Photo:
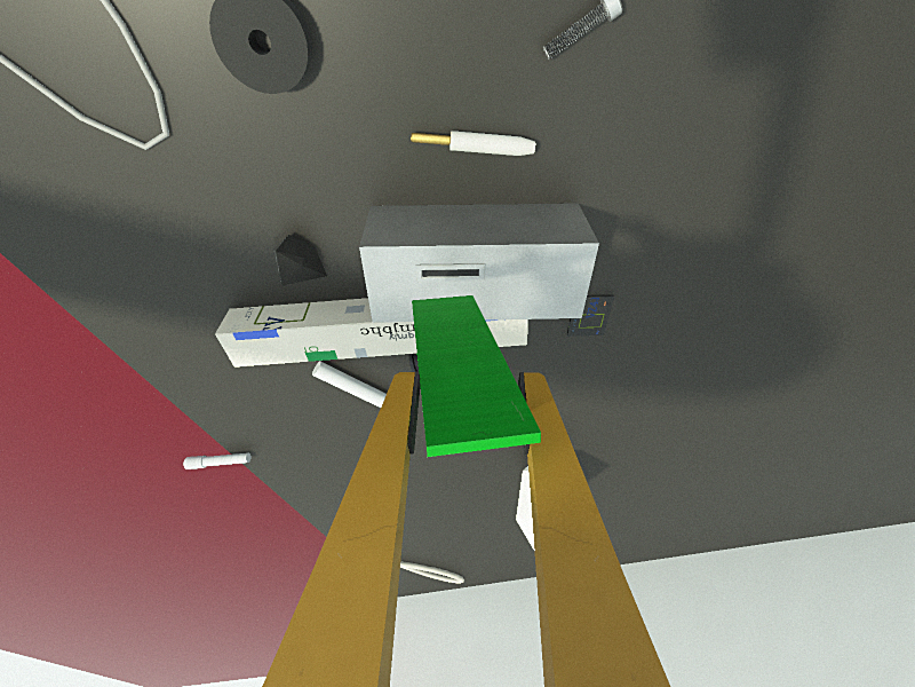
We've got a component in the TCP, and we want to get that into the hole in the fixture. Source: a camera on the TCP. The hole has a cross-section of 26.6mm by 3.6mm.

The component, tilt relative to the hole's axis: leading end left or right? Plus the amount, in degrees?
6° left
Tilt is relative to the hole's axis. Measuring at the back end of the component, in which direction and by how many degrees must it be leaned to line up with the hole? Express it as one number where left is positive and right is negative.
+6°
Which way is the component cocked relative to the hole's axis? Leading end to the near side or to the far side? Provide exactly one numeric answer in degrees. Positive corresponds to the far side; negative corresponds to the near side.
+18
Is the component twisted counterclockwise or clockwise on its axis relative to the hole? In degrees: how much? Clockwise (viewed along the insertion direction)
1° counterclockwise
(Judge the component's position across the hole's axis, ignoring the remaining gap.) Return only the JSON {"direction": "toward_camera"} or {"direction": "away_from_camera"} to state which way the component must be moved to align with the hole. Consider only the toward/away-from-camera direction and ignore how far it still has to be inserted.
{"direction": "away_from_camera"}
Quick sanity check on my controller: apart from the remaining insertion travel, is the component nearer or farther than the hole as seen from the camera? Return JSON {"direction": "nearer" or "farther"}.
{"direction": "nearer"}
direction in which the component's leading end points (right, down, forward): [-0.14, -0.40, 0.90]
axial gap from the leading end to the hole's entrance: 23.8 mm
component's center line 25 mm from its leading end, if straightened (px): (442,340)
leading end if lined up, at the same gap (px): (451,305)
